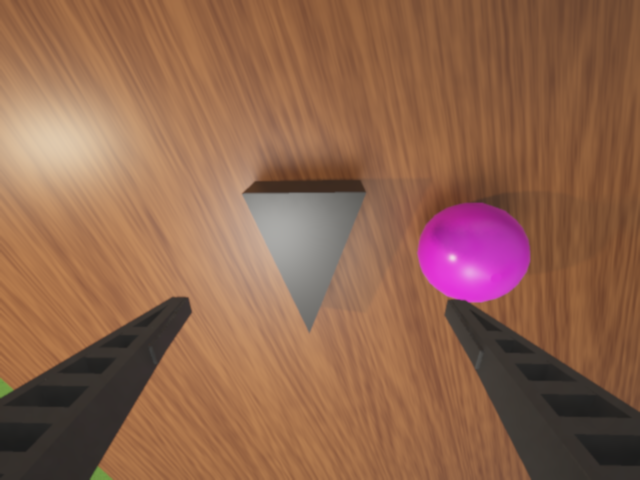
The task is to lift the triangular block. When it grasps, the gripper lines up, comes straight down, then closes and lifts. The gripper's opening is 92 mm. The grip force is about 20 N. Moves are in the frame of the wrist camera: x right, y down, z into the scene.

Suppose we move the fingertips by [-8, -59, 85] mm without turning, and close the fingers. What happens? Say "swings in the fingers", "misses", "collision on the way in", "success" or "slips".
success
